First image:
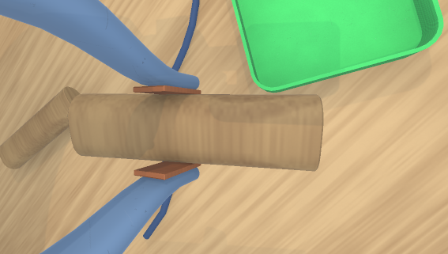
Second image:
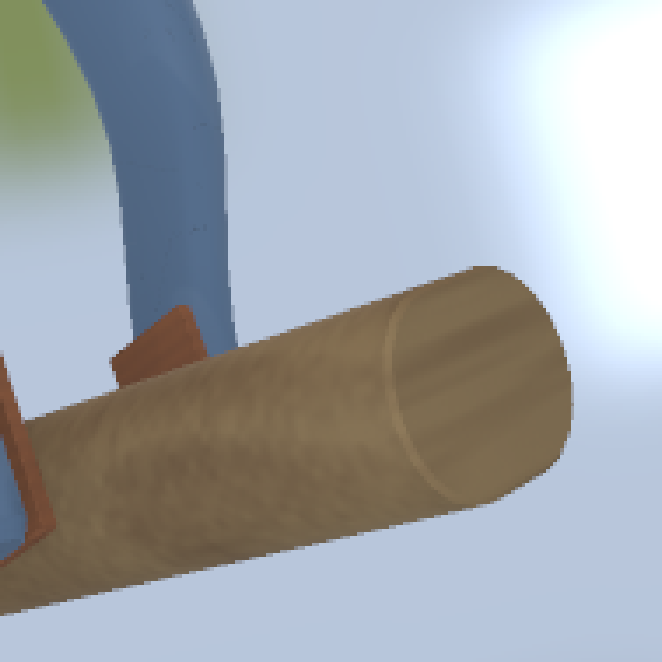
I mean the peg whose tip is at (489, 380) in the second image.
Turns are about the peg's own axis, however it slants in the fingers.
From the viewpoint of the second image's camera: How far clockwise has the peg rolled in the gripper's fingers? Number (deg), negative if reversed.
-15
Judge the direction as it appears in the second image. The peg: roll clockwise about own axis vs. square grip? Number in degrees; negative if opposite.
-15
